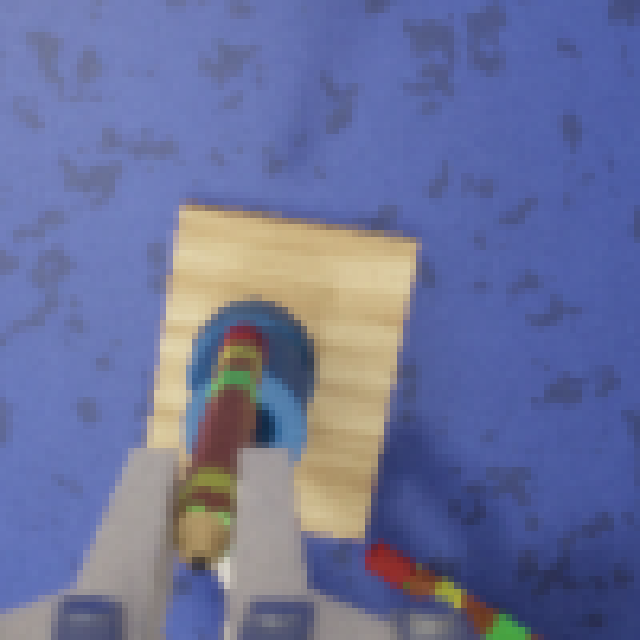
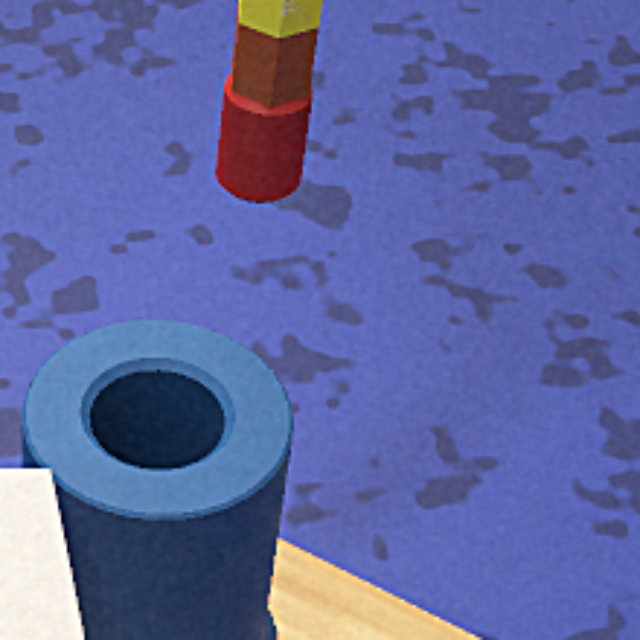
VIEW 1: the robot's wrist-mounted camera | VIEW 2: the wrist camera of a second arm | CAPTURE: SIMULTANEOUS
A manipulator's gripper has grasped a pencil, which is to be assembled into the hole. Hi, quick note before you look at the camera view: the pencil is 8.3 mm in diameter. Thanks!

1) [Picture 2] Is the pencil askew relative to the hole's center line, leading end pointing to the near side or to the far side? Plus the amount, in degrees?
3 degrees to the near side

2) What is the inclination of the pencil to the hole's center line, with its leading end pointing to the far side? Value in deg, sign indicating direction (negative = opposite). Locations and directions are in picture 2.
-3

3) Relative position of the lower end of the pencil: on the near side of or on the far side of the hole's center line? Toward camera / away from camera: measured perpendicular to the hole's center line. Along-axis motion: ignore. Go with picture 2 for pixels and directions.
far side

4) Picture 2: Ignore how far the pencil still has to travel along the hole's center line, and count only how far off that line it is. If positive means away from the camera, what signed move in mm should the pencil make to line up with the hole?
-20.6 mm
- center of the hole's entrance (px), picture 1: (244, 431)
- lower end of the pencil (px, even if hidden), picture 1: (244, 343)
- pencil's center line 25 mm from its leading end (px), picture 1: (238, 373)
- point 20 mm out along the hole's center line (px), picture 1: (240, 465)
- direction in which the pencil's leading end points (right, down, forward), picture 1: [0.01, -0.26, 0.96]
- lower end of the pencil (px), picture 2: (257, 183)
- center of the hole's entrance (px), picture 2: (157, 412)
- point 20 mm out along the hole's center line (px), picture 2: (168, 259)
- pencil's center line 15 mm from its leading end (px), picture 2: (273, 53)
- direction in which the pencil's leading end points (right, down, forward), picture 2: [-0.01, 0.71, 0.71]
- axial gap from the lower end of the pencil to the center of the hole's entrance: 0.0119 m
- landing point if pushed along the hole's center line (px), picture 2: (247, 272)
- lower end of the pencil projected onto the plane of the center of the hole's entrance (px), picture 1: (247, 328)
